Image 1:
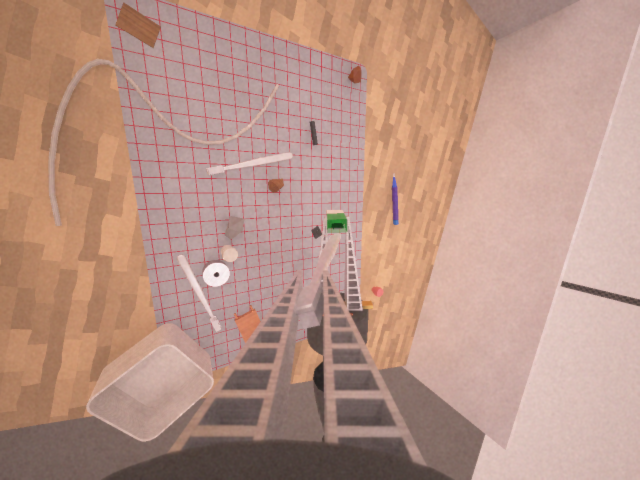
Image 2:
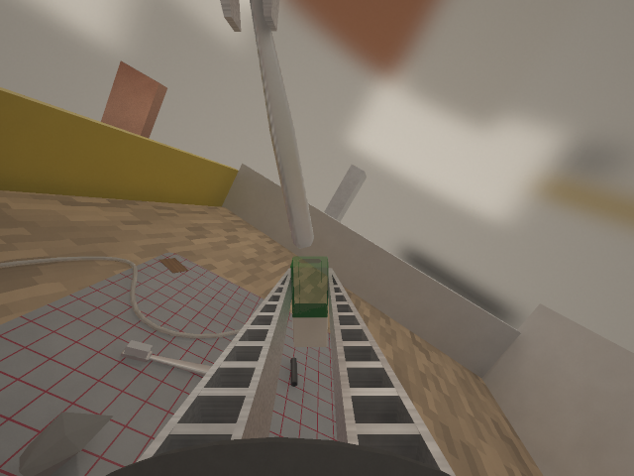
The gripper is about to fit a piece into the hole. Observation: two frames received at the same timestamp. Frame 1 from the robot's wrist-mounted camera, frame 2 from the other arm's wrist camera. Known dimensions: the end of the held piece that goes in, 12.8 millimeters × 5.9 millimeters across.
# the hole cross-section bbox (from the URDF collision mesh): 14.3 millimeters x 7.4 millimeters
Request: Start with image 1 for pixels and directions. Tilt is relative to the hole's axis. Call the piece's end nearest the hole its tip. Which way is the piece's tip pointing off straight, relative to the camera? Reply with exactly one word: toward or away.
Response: away

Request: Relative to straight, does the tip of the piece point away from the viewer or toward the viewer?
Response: away

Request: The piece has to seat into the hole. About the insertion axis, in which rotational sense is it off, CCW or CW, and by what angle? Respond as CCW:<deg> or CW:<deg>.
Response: CCW:19

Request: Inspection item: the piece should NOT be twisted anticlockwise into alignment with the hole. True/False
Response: True

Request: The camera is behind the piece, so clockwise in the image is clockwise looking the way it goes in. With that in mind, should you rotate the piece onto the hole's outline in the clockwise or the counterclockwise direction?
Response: Rotate it in the clockwise direction.

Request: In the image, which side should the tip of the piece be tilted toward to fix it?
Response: Left

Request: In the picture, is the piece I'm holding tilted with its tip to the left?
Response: No

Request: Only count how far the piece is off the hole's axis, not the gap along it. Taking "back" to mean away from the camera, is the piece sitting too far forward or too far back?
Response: too far back

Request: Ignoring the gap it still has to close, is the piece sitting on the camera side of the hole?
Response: No

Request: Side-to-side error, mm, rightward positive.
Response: -4.2 mm

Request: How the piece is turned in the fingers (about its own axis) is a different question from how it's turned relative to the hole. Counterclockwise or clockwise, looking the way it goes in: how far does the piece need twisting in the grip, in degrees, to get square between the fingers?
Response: clockwise, 21 degrees

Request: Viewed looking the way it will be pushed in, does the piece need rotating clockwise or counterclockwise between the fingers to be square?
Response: clockwise
